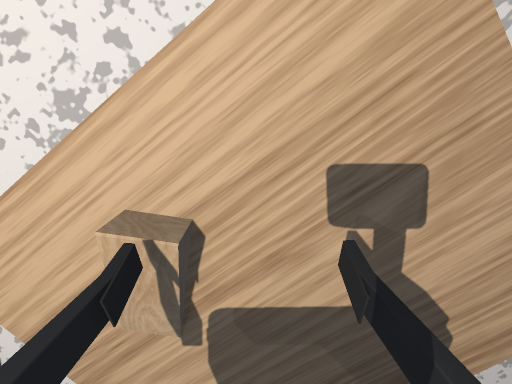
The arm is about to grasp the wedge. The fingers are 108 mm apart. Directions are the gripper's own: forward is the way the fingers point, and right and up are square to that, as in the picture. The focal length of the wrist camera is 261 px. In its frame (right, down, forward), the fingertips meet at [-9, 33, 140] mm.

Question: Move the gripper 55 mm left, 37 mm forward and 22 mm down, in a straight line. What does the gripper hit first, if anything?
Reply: The wedge

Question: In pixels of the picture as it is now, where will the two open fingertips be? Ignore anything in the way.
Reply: [89, 240] and [242, 238]

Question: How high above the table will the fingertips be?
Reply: 6 mm

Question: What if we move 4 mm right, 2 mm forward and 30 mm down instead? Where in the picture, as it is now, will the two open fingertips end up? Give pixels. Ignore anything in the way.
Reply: [158, 289] and [337, 286]

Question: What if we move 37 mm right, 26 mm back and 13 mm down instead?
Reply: [203, 313] and [429, 311]

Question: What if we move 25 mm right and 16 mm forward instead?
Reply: [192, 235] and [376, 232]

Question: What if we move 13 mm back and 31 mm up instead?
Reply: [109, 226] and [360, 223]

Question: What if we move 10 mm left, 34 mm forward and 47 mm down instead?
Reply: [159, 267] and [304, 265]

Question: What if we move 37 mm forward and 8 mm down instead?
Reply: [162, 223] and [323, 221]
